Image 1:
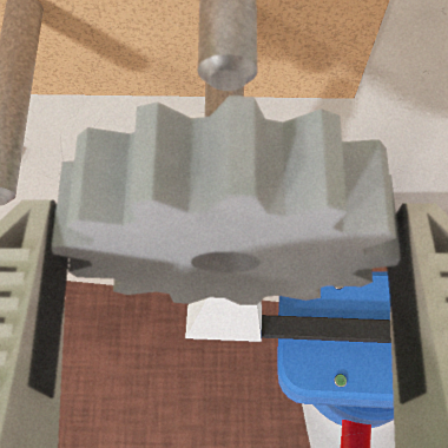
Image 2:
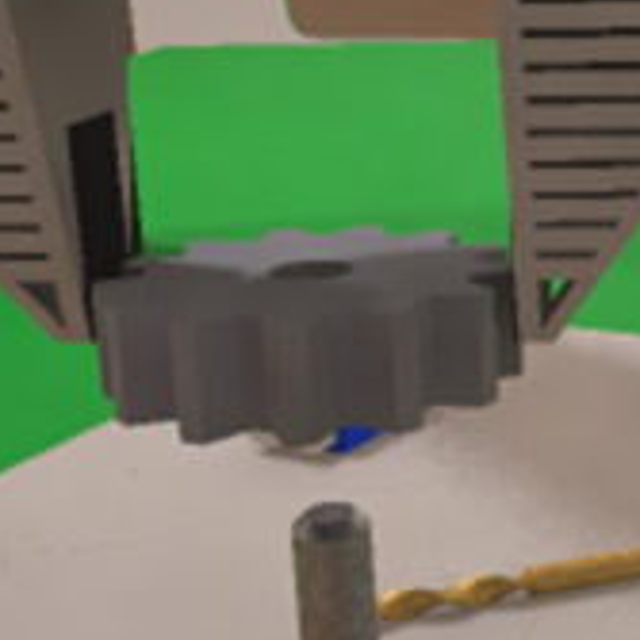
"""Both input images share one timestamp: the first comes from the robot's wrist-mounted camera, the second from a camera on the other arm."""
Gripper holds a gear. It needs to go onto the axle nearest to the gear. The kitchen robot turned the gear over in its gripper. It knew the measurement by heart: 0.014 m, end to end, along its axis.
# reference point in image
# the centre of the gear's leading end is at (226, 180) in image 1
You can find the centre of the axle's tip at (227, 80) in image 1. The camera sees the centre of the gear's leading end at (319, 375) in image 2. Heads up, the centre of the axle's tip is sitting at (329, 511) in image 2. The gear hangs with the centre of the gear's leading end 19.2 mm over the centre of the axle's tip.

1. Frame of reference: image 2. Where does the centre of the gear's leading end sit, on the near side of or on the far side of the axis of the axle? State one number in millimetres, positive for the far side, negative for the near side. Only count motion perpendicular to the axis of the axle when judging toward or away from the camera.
0
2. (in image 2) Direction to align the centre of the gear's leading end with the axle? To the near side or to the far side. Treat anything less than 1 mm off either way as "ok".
ok
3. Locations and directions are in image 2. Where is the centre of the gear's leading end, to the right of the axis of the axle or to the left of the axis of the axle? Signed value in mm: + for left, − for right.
0
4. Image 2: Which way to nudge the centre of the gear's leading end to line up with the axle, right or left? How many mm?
0 mm
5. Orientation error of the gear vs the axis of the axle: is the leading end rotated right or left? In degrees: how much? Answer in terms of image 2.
0 deg
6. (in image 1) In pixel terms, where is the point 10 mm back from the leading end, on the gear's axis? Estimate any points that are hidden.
(225, 238)
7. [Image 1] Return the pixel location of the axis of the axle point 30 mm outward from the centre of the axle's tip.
(226, 243)
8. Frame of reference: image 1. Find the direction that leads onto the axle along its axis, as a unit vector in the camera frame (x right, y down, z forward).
[0.02, -0.91, 0.42]
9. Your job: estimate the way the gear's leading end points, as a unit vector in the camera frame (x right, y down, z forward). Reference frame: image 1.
[0.02, -0.90, 0.43]
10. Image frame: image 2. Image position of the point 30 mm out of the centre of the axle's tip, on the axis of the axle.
(313, 295)
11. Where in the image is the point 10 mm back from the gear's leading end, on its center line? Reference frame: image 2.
(313, 300)
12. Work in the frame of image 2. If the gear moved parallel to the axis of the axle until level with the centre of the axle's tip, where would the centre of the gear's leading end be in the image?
(329, 511)
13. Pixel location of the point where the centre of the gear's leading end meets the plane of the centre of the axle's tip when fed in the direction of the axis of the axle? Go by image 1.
(227, 80)
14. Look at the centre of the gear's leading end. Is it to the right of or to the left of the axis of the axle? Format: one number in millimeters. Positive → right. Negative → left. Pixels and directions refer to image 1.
0
